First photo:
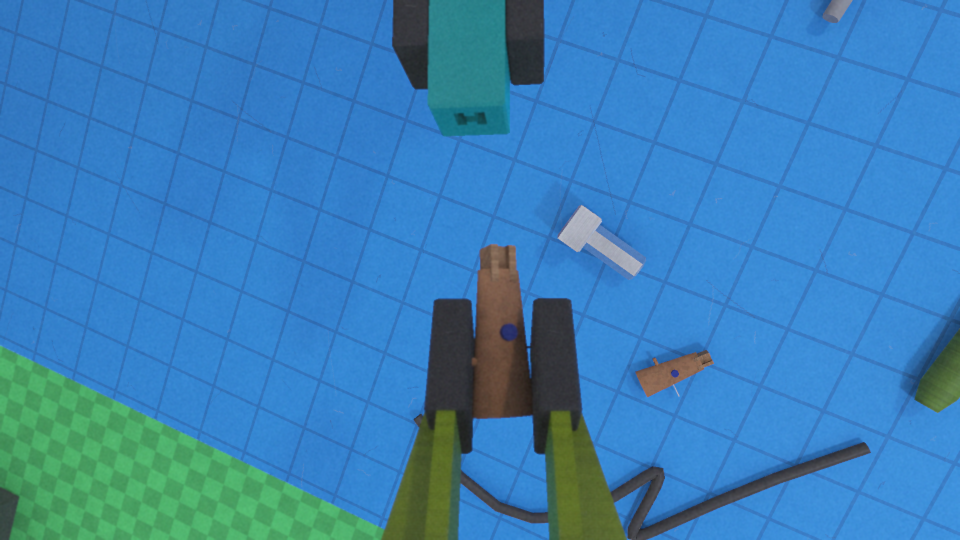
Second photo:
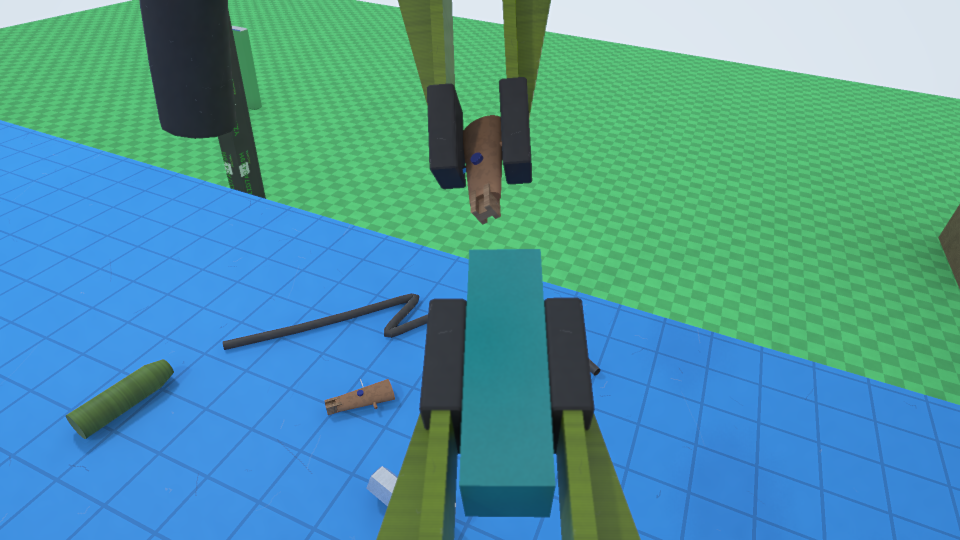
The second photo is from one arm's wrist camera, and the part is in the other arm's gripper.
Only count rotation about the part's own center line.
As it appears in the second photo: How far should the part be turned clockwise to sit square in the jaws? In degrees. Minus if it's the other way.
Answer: 26
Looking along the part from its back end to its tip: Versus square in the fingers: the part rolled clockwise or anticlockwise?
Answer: Clockwise
